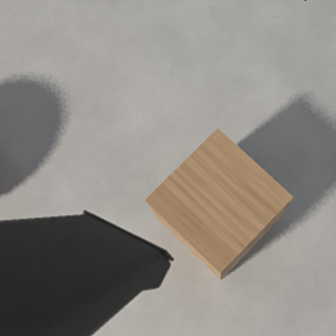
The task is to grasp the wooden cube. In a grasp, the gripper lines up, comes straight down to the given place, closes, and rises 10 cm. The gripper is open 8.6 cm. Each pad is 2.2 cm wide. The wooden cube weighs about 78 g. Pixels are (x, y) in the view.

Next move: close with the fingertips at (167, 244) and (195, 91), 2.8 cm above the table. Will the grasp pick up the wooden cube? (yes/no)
no
